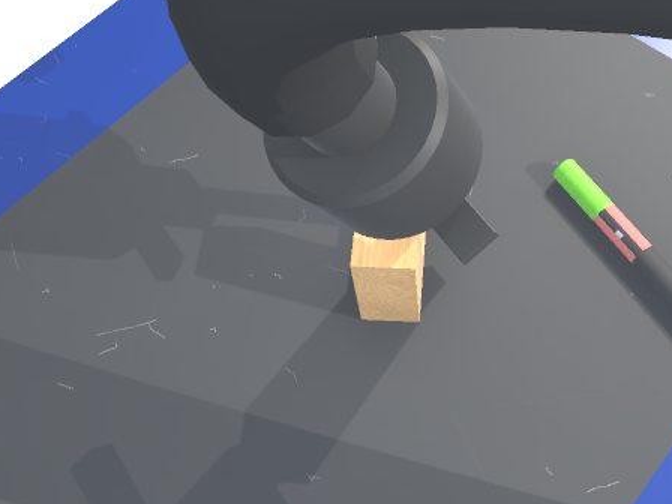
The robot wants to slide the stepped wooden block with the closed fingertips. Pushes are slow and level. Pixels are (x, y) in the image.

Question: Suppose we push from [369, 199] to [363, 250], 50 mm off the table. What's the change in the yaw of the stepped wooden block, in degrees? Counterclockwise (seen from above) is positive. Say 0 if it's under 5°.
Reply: 38
